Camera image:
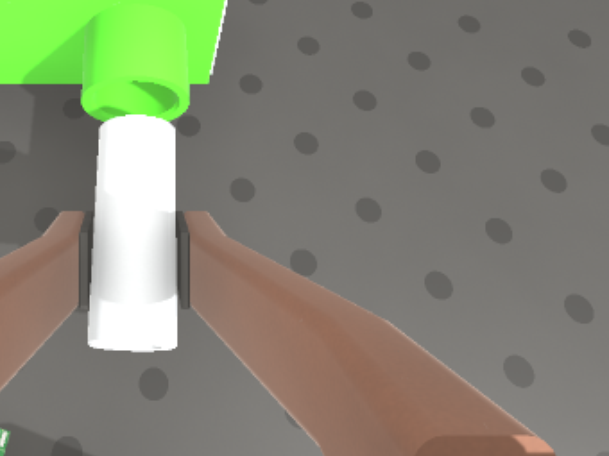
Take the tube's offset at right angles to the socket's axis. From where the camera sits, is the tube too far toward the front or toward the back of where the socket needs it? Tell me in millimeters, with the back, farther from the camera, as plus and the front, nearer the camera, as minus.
+4 mm
